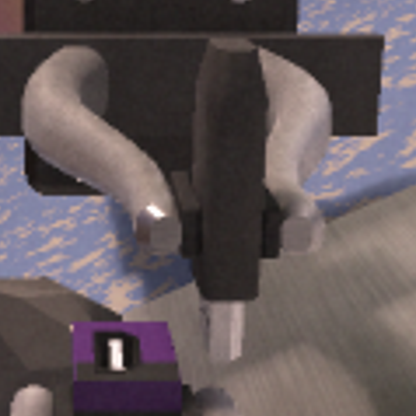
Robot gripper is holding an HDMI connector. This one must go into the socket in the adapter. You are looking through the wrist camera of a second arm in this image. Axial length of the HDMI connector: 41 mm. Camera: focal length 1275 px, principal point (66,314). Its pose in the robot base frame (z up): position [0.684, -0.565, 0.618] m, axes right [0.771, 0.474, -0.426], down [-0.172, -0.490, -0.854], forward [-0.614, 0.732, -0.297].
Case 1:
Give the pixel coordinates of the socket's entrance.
(116,350)
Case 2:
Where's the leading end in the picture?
(220,344)
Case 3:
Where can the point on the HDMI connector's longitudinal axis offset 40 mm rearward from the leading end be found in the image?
(232,53)
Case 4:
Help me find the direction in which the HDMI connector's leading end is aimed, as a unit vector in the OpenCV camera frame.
[0.00, 0.95, 0.32]
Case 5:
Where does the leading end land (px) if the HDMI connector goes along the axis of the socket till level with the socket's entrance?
(220,345)
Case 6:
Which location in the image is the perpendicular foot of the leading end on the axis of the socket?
(116,349)
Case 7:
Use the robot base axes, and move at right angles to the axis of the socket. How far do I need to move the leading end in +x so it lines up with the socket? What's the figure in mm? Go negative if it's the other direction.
-10
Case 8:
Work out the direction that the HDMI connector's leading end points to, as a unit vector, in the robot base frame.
[-0.36, -0.23, -0.90]
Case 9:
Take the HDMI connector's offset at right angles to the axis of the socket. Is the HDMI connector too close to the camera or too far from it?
Too far
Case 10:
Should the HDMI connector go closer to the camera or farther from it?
Closer
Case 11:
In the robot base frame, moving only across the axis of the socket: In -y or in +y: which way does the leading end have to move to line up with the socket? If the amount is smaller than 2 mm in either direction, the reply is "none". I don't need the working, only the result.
-y
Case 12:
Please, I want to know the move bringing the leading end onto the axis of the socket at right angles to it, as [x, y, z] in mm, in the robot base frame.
[-10.2, -8.3, 6.2]
